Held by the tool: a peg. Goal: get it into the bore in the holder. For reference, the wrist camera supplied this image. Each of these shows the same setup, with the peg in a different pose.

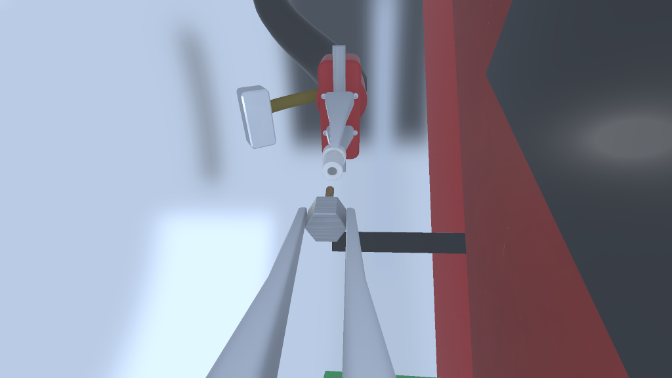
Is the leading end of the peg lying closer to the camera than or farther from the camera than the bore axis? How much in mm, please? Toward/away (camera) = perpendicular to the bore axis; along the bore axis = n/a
0.0 mm
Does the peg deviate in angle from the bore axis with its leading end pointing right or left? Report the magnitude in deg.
0°
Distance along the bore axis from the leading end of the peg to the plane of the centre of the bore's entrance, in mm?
19.6 mm

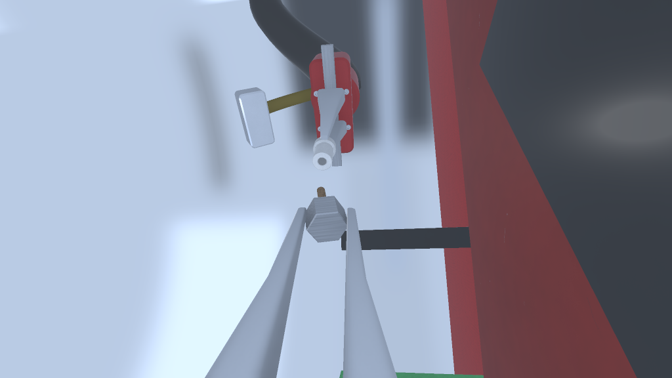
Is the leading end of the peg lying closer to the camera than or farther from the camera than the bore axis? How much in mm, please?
closer, 0.6 mm
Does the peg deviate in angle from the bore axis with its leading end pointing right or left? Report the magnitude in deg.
left, 11°
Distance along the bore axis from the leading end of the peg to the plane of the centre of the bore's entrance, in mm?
33.5 mm

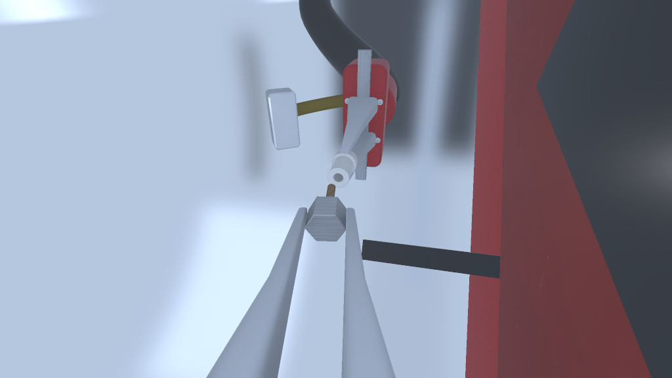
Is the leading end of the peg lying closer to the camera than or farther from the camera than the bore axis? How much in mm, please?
closer, 0.5 mm
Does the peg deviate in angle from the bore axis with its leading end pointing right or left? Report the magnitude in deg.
left, 9°
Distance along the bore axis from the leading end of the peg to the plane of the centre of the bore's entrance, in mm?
11.9 mm

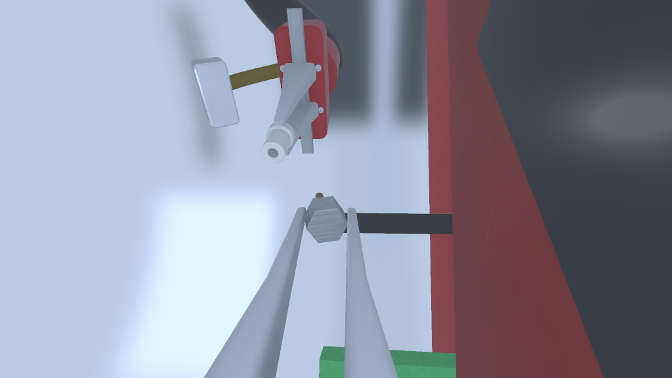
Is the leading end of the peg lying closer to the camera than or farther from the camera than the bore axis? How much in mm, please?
farther, 12.8 mm
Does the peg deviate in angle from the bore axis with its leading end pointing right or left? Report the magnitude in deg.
left, 8°
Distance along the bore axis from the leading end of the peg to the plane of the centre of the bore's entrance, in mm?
8.1 mm

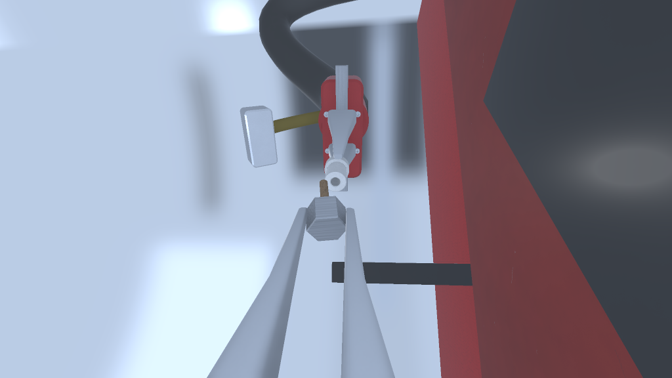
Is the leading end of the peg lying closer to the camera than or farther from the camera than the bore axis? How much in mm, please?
closer, 4.7 mm
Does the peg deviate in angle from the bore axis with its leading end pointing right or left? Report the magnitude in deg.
left, 10°
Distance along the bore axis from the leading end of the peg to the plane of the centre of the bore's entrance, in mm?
12.7 mm
